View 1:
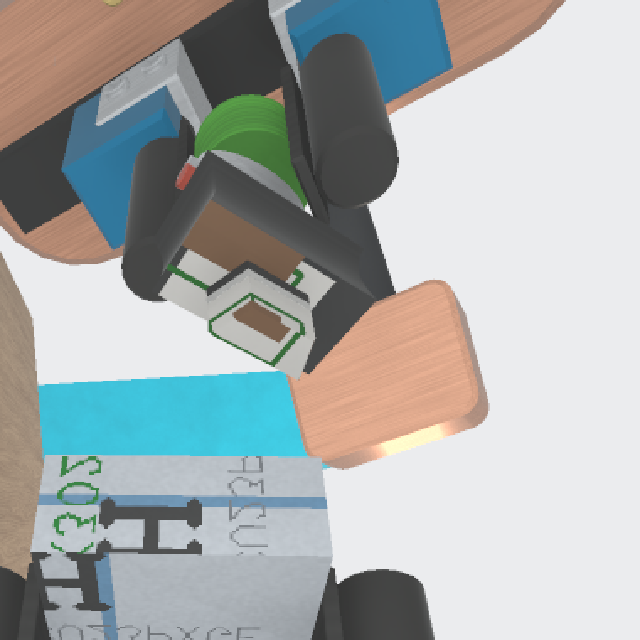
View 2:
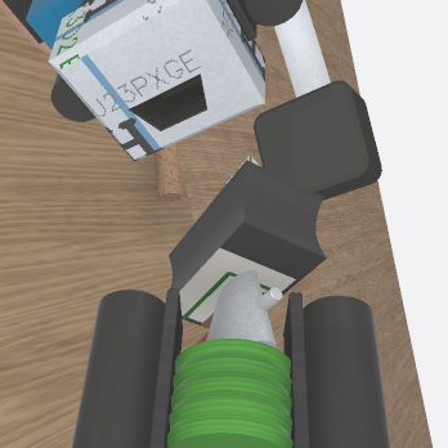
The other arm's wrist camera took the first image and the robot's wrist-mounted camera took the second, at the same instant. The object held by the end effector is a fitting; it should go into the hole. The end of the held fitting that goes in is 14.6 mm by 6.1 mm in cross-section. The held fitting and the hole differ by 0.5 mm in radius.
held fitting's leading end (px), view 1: (269, 341)
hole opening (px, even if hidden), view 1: (184, 497)
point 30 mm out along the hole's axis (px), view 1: (186, 345)
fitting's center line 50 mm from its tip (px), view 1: (248, 151)
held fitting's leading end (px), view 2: (242, 186)
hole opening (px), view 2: (173, 106)
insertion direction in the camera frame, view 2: [0.07, -0.83, 0.55]
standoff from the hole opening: 18.3 mm
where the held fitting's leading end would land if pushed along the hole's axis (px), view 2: (244, 120)
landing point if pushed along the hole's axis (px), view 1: (277, 443)

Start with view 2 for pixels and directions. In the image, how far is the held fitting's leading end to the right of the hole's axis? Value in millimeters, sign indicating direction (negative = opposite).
14.0

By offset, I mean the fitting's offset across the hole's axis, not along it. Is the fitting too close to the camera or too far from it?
Too far

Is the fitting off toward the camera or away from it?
away

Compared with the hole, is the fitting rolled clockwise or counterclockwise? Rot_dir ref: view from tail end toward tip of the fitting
counterclockwise

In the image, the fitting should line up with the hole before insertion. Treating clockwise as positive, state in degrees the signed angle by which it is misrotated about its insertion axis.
-31°

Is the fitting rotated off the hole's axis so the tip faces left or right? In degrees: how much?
right, 1 degree

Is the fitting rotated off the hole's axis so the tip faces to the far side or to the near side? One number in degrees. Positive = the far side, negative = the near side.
0

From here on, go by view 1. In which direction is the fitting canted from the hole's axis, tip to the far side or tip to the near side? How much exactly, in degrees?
0 degrees
